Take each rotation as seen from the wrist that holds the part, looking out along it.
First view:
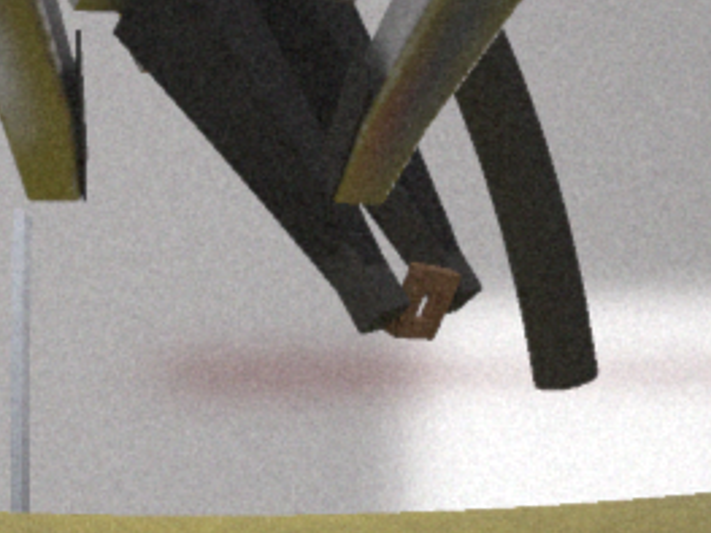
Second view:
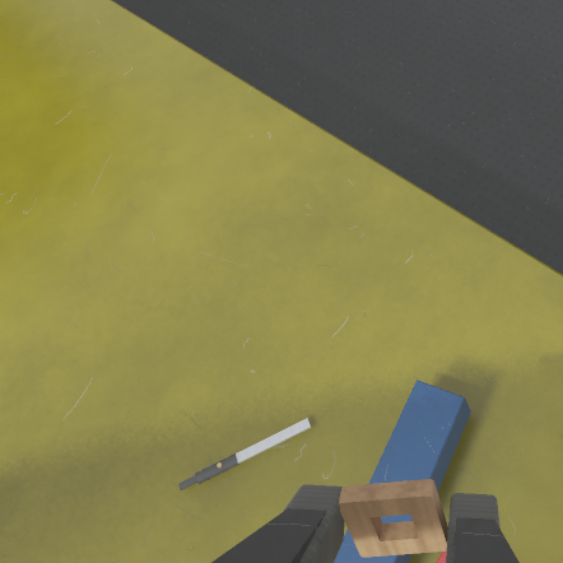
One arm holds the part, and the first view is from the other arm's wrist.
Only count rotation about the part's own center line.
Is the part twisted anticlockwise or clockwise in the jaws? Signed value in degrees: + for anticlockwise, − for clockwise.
12.7
